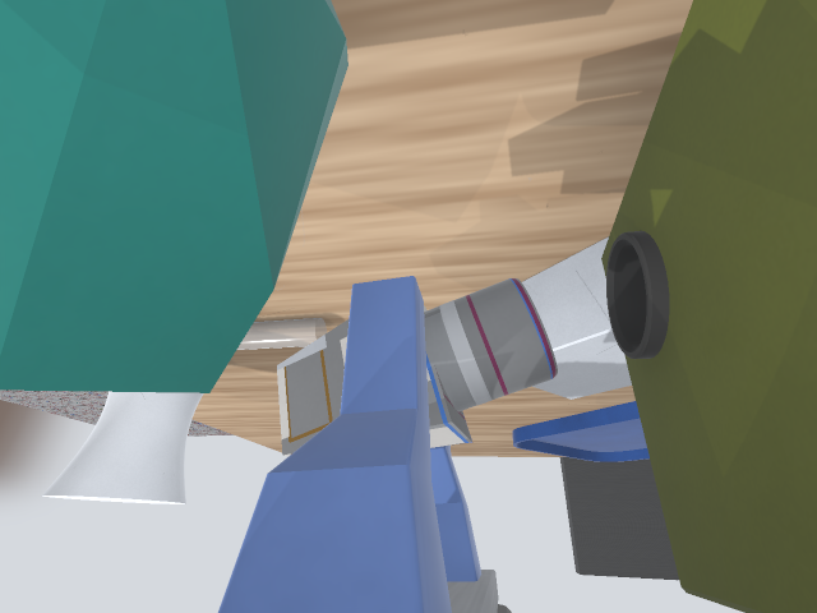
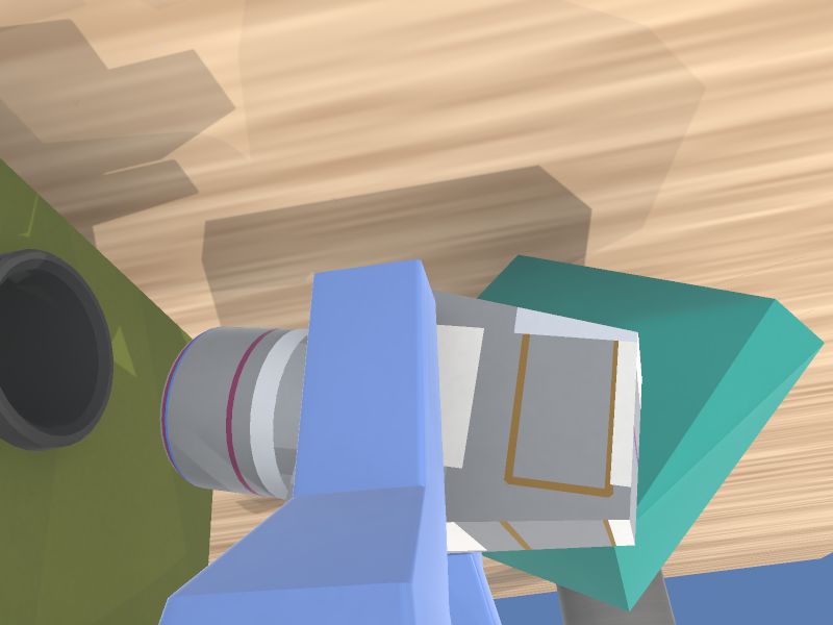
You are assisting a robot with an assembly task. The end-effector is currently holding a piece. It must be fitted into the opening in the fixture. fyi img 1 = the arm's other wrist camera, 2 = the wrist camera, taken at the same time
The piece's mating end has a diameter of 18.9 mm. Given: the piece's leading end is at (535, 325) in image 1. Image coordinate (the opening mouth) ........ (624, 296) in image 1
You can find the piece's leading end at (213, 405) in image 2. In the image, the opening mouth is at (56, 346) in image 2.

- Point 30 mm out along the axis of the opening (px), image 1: (466, 306)
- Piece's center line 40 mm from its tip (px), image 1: (332, 401)
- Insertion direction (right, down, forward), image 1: [0.98, -0.07, -0.19]
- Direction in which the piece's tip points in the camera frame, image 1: [0.92, -0.36, -0.14]
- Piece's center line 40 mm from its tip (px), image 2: (551, 433)
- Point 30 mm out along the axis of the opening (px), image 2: (293, 301)
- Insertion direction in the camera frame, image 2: [-0.98, 0.18, 0.12]
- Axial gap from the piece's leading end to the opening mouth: 18 mm
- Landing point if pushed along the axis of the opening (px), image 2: (77, 429)
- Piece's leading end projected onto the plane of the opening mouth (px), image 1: (645, 319)

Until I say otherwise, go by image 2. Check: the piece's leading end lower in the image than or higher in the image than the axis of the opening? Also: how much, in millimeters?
Lower, 10 mm

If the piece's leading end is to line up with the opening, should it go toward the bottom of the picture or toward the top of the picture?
Up

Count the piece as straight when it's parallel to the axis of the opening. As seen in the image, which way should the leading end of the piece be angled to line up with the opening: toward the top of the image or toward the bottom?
bottom

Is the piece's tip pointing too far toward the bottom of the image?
No

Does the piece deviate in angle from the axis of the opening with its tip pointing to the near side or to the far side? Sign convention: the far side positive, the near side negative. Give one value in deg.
14

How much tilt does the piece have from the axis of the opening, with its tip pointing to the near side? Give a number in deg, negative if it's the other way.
-14

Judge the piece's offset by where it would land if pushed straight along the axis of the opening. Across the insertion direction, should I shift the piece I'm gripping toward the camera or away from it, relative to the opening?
I should shift it toward the camera.

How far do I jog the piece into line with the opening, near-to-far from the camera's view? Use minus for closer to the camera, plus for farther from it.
-1 mm
